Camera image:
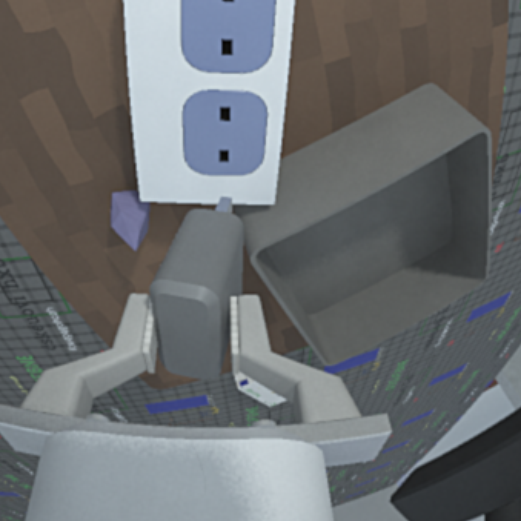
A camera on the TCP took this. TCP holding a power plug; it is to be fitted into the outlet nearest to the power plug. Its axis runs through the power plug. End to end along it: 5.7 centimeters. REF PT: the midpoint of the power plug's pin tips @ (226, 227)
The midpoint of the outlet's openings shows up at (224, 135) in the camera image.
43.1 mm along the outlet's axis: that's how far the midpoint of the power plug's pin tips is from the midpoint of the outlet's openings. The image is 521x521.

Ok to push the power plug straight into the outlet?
No. Swing the power plug's rear end 12° right and 8° to the far side, pivoting on its tip. Move the power plug 0.8 mm left and 13.0 mm to the near side. Then push it straight in.
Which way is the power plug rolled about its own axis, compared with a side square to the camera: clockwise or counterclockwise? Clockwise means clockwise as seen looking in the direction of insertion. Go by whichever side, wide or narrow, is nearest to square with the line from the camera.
counterclockwise
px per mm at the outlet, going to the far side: 1.9
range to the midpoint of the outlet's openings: 20.2 cm
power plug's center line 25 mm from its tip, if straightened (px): (227, 278)
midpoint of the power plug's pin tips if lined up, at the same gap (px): (224, 201)
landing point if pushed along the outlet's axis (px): (226, 159)
